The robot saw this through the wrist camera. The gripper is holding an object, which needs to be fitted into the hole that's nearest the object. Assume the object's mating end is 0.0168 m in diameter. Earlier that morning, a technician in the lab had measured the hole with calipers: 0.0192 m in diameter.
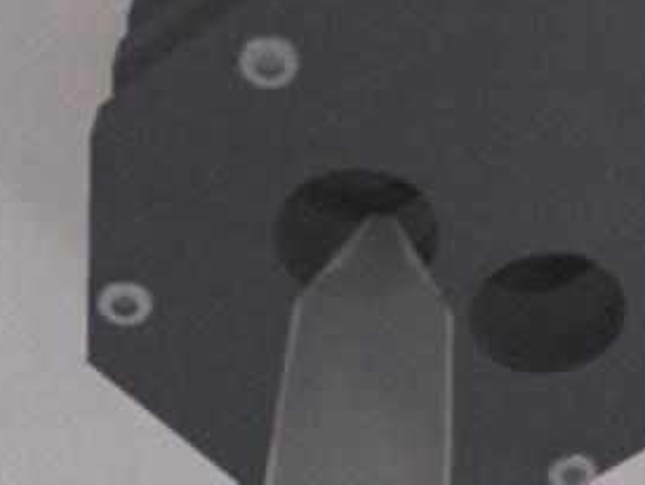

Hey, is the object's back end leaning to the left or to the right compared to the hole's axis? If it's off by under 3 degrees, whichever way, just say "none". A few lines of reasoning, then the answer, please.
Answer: Tip at (381, 228)
30 mm back along its center line: (362, 441)
If it were straight, that would be at (385, 434)
The difference has a component of 23.2 px to the left
At about 10.6 px/mm, that's 23.2 / 10.6 = 2.2 mm
Its back end leans asin(2.2 / 30) = 4° that way, so its tip points to the right
Answer: Left
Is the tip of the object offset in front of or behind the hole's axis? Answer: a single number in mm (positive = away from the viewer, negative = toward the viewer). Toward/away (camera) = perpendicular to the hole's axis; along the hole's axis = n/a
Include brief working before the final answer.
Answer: Tip at (381, 228), hole at (356, 236)
Gap along the axis ≈ 1.2 mm
Pushed straight in, it lands at (381, 221)
Its miss has a component of 14.4 px toward the viewer
Scale that way ≈ 6.88 px/mm
Offset = 14.4 / 6.88 = 2.1 mm
Answer: -2.1
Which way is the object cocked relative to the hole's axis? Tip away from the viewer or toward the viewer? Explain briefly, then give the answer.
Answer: If it were straight, the object would be seen about 39° from end-on
It's seen about 41° from end-on
Its back end leans 41 - 39 = 2° away from the viewer, so its tip points toward the viewer
Answer: Toward
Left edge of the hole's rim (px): (273, 237)
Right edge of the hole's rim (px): (439, 234)
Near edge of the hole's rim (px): (356, 168)
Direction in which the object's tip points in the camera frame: [0.03, -0.47, 0.88]
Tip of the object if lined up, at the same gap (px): (356, 243)
